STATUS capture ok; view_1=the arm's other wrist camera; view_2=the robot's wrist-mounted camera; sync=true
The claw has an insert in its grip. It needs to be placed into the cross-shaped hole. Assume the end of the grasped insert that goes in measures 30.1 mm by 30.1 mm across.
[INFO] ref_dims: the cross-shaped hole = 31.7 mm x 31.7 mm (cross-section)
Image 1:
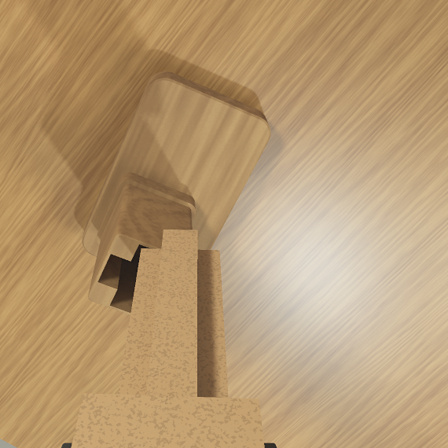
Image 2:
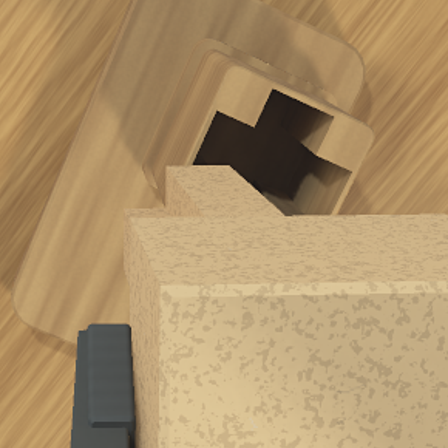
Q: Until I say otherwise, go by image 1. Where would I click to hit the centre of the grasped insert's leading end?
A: [180, 261]
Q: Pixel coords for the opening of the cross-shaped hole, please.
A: [140, 281]
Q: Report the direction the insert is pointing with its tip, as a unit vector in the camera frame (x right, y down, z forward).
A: [0.04, -0.41, 0.91]
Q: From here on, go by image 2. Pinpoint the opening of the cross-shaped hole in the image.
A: [270, 173]
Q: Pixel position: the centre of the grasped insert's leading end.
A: [195, 237]
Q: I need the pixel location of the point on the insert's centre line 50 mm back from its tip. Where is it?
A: [234, 295]
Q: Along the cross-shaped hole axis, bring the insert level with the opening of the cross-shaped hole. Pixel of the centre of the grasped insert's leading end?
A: [193, 232]
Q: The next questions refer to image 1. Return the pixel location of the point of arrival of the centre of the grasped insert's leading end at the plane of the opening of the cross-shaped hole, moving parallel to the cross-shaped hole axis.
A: [180, 255]
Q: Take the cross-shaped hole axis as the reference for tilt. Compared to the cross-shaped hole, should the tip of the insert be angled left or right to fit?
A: Left.
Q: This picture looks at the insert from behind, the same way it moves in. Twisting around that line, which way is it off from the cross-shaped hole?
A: Counterclockwise.
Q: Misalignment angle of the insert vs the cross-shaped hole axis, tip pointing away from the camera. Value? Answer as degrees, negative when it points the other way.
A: -1
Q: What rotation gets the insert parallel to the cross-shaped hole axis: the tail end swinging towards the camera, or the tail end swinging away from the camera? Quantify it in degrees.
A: towards, 1°
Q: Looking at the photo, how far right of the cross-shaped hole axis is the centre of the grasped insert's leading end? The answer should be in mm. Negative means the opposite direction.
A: +15.4
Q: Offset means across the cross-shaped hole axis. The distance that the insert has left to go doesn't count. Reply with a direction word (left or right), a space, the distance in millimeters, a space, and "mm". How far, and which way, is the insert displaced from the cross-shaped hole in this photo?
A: right 15.4 mm
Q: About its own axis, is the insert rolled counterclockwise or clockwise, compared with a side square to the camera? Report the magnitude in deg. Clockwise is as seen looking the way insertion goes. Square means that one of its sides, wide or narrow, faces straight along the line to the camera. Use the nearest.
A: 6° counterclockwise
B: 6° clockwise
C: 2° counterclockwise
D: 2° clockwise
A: C
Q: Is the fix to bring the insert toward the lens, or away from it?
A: Away from the lens, 13.1 mm.
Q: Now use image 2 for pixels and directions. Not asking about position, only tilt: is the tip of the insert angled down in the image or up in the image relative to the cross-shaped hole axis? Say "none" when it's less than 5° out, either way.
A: none
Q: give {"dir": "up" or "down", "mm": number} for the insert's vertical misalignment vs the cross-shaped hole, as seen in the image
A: {"dir": "down", "mm": 12.4}
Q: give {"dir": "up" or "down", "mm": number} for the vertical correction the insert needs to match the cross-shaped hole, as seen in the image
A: {"dir": "up", "mm": 12.4}
